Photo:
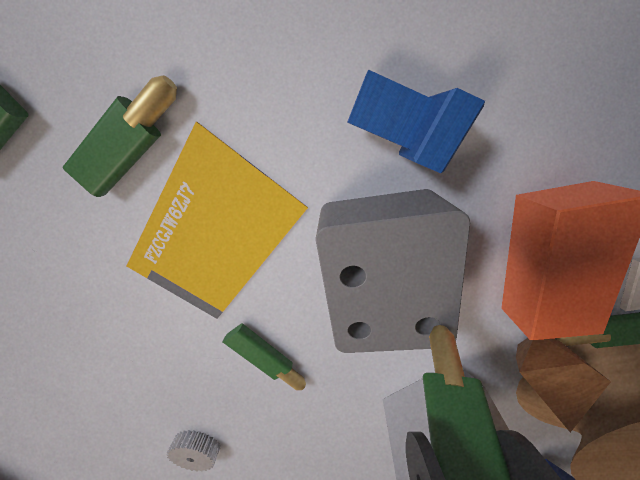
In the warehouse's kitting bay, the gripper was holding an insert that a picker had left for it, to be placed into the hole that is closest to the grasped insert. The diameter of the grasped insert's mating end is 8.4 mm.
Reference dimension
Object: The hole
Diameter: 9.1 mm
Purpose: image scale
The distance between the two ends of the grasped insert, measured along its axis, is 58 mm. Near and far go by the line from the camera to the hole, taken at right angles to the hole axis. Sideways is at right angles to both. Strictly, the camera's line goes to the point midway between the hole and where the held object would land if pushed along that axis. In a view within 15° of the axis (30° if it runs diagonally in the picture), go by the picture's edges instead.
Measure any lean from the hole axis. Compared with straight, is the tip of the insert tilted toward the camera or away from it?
The tip is tilted 6.2° toward the camera.
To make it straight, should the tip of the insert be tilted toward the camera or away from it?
The tip should be tilted 6.2° away from the camera.
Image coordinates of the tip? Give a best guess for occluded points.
(440, 329)
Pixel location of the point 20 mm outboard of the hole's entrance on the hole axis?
(450, 376)
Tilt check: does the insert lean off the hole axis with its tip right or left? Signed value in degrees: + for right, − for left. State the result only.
13.3
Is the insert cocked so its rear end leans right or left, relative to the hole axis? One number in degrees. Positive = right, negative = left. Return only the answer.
-13.3
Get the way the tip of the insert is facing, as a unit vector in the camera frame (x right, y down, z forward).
[0.22, -0.59, 0.77]
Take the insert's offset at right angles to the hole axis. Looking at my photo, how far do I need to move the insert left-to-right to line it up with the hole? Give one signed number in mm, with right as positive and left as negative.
-4 mm
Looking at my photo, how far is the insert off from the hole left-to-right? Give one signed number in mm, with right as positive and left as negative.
+4 mm
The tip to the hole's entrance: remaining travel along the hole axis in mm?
2 mm
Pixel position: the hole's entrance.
(427, 326)
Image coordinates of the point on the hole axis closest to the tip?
(429, 329)
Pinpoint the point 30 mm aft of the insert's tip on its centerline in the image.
(460, 426)
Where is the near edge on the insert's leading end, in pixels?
(438, 325)
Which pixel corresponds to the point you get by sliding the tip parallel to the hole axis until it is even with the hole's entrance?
(438, 325)
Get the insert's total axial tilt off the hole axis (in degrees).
14.6 degrees
